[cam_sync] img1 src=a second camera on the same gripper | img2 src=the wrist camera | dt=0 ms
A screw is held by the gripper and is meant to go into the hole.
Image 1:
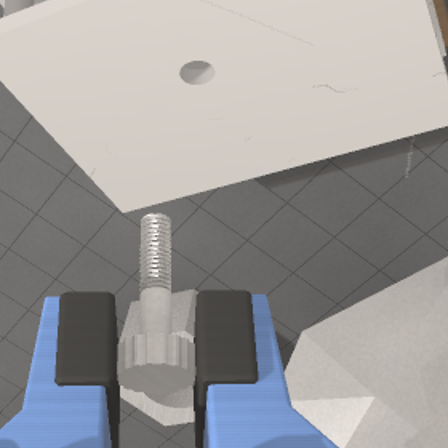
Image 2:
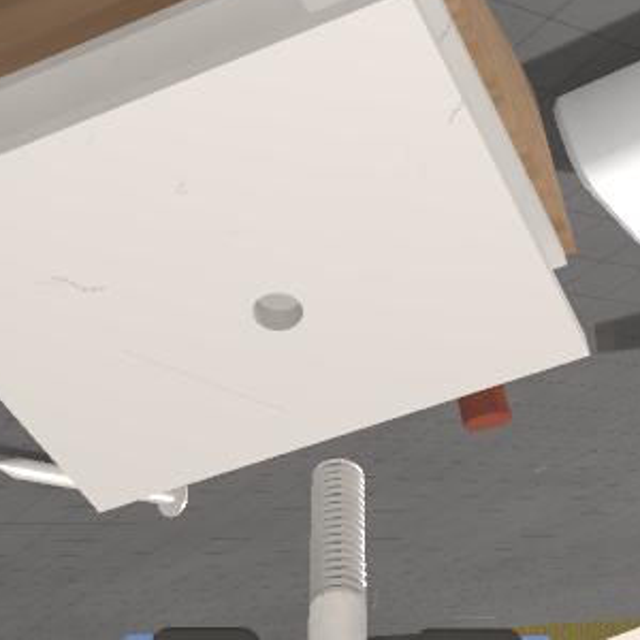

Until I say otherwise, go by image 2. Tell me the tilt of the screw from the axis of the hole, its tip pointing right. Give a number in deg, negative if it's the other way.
0

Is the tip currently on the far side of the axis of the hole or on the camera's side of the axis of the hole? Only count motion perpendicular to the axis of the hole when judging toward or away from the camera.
camera's side

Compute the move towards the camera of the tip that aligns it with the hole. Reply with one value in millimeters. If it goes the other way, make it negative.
-5
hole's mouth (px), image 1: (197, 73)
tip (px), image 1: (155, 220)
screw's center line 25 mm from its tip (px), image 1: (156, 364)
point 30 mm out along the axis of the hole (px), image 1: (202, 225)
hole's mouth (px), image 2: (277, 312)
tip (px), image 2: (338, 474)
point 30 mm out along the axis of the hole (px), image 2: (261, 545)
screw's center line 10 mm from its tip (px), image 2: (337, 573)
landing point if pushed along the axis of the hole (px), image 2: (338, 280)
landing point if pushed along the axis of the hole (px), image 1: (154, 92)

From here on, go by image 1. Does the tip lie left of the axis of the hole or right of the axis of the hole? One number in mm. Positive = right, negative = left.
-7
